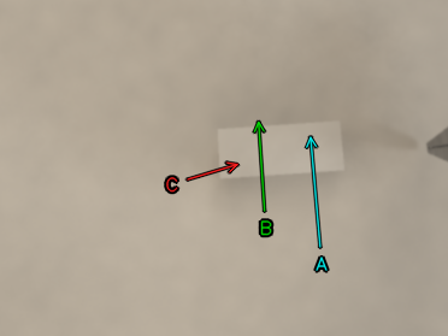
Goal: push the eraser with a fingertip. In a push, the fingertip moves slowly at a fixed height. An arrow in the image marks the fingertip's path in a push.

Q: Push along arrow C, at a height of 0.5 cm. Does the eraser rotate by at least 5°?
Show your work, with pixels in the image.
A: The push goes from (187, 179) to (237, 164).
In the image, it goes mostly right.
The center of mass is at (280, 150).
The push's line passes through the center of mass.
Pushing right, through the center of mass, slides it with almost no turn.
Answer: No
